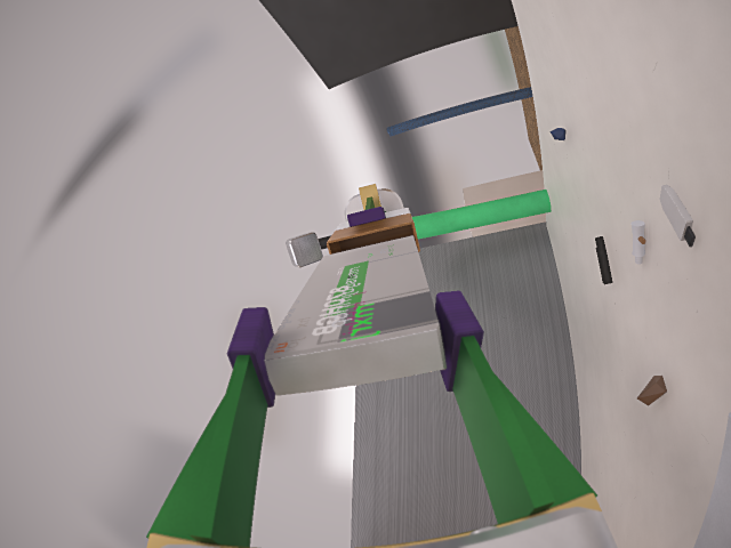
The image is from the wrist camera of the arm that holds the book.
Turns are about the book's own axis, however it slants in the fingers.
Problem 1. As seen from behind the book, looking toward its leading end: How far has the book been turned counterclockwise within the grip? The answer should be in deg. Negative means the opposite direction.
+11
